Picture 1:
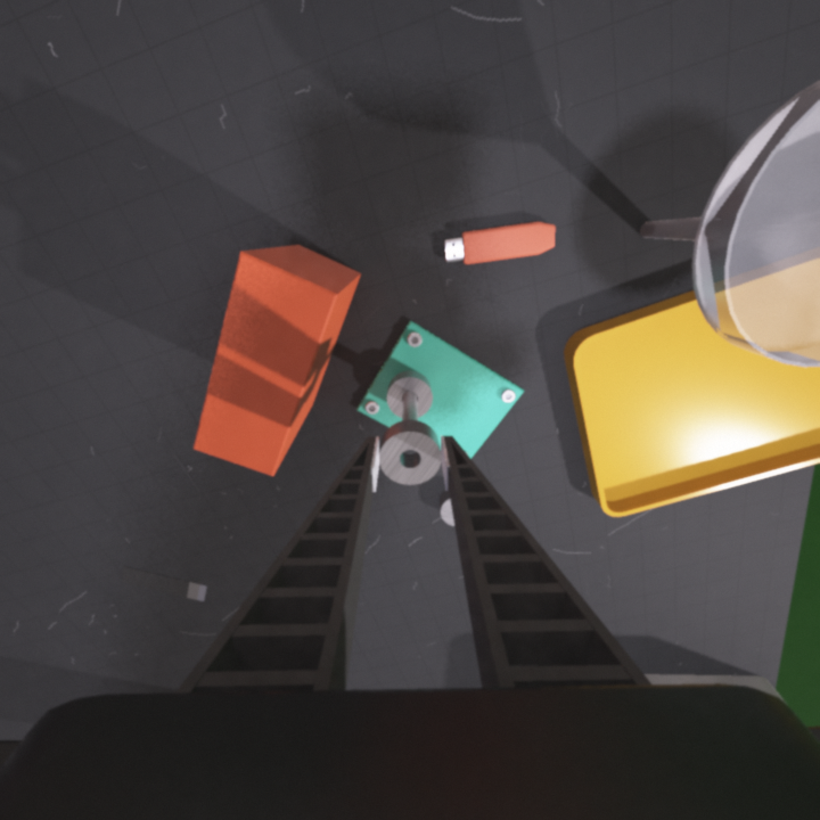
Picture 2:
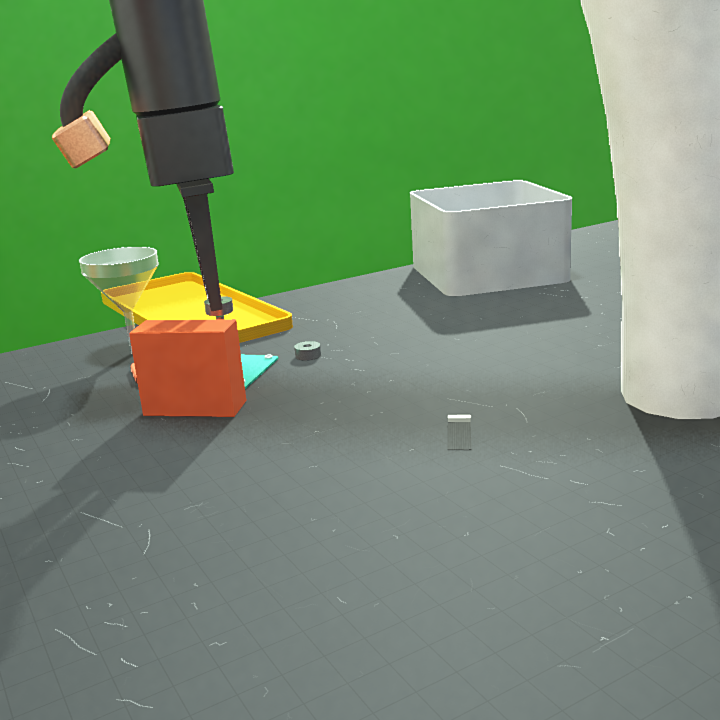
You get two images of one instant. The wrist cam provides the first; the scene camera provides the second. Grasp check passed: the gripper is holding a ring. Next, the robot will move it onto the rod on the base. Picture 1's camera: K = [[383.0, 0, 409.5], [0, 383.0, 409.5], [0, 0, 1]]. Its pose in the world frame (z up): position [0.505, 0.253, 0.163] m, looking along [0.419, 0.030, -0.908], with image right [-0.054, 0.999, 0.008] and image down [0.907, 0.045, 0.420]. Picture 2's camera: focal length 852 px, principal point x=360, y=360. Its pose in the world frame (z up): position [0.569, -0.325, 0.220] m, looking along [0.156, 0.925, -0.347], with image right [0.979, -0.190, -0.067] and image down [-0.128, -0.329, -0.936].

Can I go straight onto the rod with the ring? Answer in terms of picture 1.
Yes. It's lined up and straight, so push it straight on.
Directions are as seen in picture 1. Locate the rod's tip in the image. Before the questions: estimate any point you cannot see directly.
x=410, y=441
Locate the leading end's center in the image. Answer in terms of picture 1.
x=410, y=445
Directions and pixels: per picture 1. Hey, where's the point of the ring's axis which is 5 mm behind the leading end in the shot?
x=410, y=453
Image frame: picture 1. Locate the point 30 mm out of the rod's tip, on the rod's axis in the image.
x=411, y=495
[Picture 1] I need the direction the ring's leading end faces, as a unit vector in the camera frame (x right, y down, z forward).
[-0.01, -0.42, 0.91]
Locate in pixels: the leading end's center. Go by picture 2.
x=219, y=312
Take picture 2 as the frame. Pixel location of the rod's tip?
x=219, y=315
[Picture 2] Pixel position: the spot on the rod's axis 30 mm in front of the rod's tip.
x=214, y=274
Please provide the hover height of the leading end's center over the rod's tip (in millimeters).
2.9
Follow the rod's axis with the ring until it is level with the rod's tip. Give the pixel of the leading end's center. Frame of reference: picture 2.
x=220, y=316
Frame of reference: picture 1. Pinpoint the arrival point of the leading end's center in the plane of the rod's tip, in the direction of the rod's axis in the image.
x=410, y=441
